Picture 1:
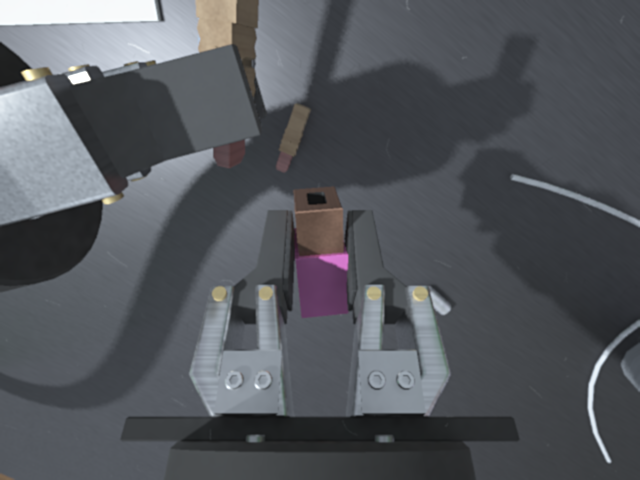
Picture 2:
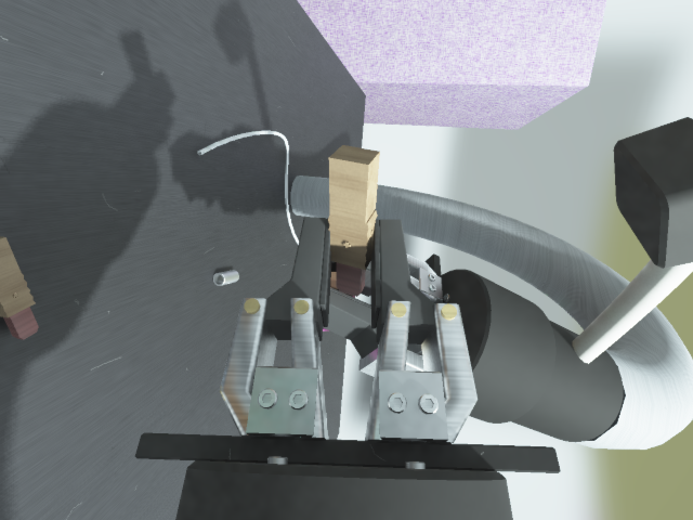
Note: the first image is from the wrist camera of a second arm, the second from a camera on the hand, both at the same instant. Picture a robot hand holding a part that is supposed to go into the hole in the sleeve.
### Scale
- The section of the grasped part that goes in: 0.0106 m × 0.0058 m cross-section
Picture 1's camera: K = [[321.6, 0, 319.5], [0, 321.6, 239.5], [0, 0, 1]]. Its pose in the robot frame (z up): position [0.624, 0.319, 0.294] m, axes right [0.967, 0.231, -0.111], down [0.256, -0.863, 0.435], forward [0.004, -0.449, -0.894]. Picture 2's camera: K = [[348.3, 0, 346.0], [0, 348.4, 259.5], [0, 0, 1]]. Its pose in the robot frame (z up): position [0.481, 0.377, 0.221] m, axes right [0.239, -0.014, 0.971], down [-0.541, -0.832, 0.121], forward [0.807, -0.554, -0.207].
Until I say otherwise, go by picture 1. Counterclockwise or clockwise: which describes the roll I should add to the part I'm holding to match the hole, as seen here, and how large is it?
Counterclockwise, 20.2°.

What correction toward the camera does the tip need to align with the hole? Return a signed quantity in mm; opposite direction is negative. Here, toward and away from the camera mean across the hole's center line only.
-7.8

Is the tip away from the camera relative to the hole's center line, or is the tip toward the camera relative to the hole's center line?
Toward

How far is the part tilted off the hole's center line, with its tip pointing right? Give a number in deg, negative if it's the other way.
-10.4

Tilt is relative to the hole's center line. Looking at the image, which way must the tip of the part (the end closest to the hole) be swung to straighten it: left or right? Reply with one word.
right

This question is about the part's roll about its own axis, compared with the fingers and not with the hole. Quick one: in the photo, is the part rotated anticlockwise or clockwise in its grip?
It's rotated clockwise in its grip.

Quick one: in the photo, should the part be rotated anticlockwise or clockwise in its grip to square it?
It should be rotated anticlockwise in its grip.

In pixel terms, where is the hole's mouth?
(316, 198)

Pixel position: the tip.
(229, 163)

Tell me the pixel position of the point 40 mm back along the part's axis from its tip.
(228, 13)

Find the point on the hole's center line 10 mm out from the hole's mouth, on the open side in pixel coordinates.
(314, 172)

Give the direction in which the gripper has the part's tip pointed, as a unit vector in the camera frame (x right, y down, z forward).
[-0.13, 0.86, 0.50]

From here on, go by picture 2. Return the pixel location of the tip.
(350, 290)

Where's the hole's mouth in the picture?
(331, 266)

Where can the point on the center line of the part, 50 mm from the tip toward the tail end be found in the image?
(354, 179)

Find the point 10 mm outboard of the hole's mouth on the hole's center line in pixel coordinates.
(331, 253)

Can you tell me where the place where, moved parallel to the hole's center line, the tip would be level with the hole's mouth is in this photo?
(349, 314)

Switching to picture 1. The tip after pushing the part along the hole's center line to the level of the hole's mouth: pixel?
(239, 215)
